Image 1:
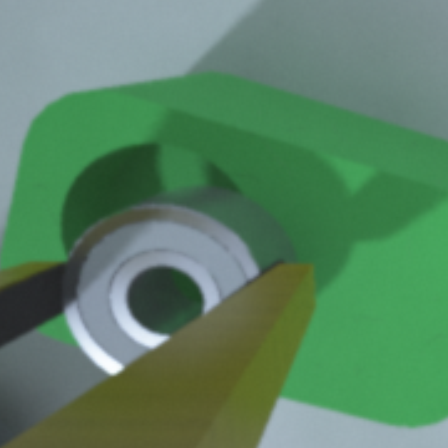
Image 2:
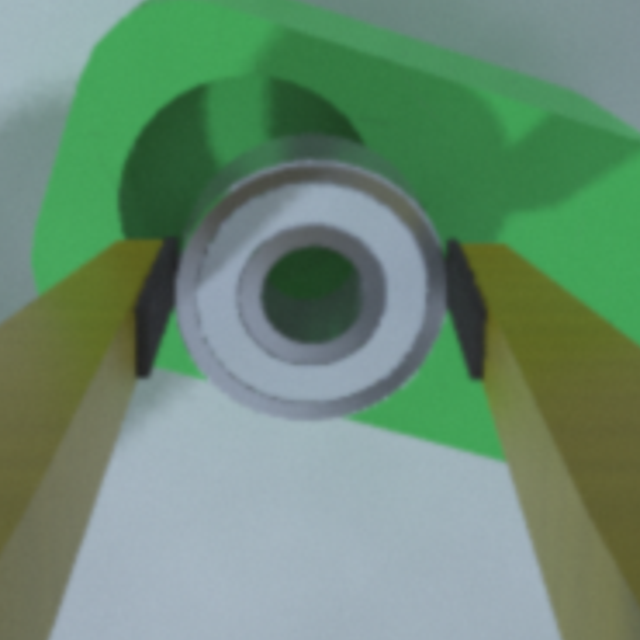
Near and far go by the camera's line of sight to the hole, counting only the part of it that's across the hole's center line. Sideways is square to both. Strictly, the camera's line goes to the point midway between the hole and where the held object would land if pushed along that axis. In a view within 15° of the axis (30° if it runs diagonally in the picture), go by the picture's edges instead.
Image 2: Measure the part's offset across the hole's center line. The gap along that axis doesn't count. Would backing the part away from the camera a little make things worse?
Yes

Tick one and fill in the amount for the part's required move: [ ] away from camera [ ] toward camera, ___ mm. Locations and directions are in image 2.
Toward camera, 6.5 mm

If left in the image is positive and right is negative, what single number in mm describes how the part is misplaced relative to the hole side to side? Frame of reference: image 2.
-6.6 mm
